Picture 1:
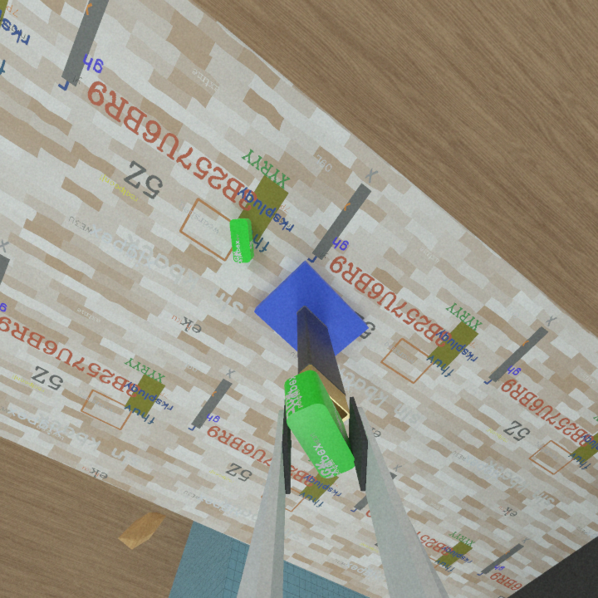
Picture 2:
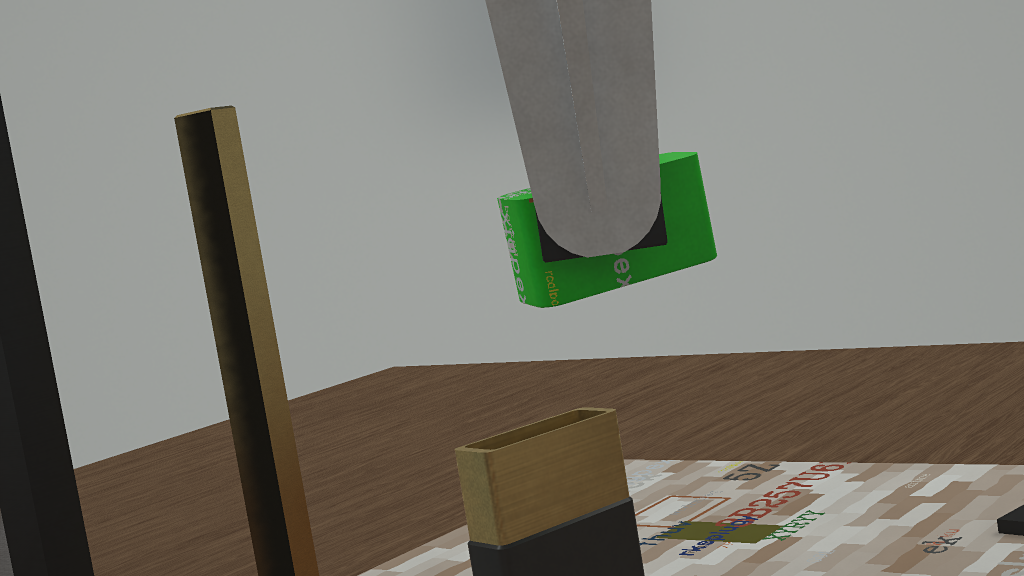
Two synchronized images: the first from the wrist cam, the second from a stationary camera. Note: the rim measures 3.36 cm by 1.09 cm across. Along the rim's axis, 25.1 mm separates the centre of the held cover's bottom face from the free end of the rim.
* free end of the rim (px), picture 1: (325, 404)
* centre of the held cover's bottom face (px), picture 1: (315, 405)
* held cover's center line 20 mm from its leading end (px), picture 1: (322, 442)
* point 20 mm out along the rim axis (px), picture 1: (329, 431)
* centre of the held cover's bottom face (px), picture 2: (619, 279)
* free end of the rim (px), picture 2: (537, 428)
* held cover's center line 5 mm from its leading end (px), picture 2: (614, 254)
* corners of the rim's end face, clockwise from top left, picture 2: (451, 449), (581, 407), (619, 409), (487, 453)
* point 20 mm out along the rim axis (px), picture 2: (520, 326)
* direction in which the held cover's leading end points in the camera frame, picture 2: [0.21, 0.96, 0.18]
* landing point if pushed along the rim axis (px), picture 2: (639, 406)
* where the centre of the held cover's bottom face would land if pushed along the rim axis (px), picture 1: (311, 374)

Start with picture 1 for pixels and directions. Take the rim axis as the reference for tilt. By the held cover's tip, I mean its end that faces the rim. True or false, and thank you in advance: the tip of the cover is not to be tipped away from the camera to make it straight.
False

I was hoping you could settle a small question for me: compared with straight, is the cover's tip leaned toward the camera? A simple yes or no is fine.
Yes

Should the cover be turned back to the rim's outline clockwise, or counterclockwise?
counterclockwise

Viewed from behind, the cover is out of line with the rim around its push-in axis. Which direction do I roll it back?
Counterclockwise

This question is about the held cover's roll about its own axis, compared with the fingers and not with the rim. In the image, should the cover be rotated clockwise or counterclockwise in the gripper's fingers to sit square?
clockwise

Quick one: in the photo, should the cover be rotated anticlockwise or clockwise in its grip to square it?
It should be rotated clockwise in its grip.

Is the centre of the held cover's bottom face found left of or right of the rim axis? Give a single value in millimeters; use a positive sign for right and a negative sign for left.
-5

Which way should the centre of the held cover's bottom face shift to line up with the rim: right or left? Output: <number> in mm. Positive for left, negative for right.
-5

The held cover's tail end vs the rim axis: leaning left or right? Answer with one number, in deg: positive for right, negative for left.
4

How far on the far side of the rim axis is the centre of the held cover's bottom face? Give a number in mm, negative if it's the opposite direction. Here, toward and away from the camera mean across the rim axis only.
-21

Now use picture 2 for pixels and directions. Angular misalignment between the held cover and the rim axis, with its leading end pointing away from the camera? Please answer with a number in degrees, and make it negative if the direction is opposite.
5

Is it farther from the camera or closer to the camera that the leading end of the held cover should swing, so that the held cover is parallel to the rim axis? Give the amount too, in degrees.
closer, 5°

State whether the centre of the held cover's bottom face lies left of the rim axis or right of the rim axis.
right

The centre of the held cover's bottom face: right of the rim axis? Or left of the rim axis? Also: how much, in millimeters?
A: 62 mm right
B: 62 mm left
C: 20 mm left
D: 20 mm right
D

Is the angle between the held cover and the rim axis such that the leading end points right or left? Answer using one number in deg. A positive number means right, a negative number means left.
3

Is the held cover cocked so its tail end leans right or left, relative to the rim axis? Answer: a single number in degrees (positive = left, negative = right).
3
